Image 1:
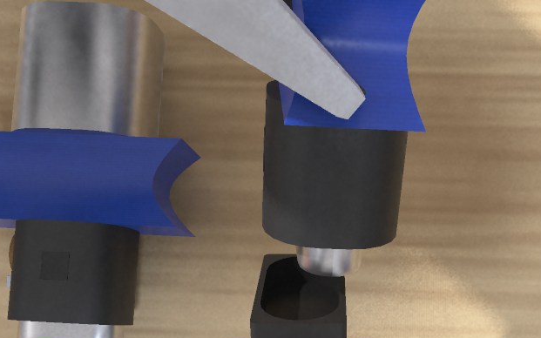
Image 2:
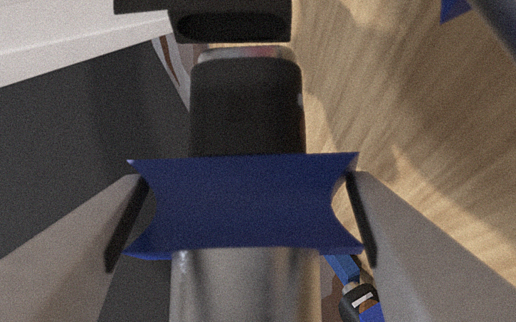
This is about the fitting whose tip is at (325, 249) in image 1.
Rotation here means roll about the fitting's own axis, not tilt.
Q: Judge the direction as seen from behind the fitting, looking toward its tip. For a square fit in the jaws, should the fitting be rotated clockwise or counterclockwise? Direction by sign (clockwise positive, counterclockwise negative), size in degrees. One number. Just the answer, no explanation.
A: 5
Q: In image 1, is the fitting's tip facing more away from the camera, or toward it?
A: Away
